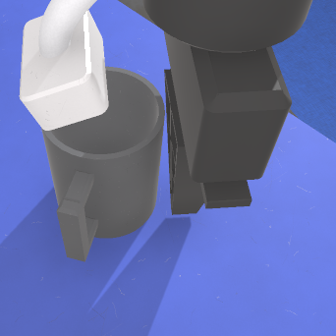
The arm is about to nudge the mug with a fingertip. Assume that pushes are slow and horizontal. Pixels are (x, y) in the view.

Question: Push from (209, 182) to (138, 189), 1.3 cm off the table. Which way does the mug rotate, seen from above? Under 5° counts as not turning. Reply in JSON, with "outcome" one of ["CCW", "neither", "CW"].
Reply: {"outcome": "neither"}
